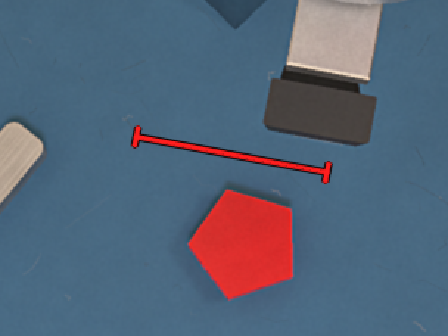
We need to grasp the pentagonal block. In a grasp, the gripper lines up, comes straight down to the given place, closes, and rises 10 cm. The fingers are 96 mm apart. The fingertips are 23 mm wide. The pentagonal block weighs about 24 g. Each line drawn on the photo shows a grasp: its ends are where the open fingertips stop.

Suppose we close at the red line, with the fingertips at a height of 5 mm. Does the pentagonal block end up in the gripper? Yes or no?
No
